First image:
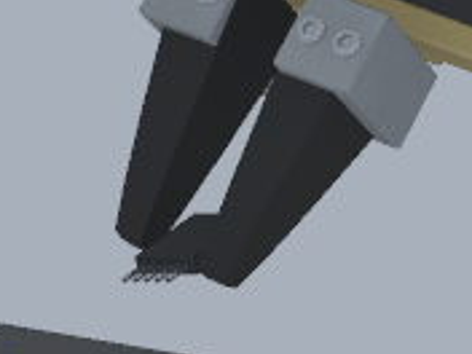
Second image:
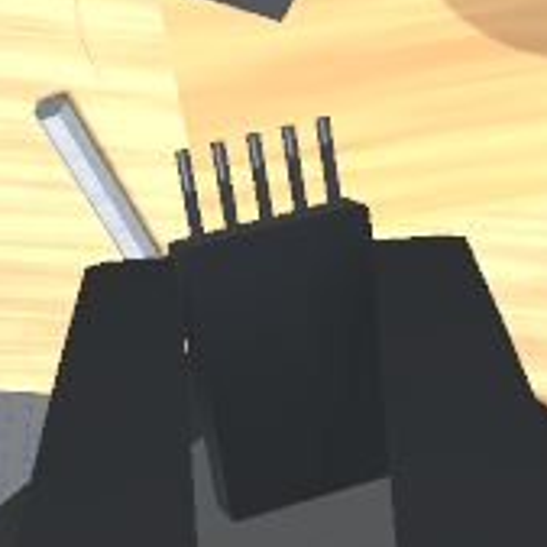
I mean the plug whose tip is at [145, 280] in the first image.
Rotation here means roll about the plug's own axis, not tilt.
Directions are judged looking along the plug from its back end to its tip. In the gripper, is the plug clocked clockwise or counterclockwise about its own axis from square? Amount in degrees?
Clockwise, 20°
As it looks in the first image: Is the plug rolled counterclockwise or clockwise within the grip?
Counterclockwise
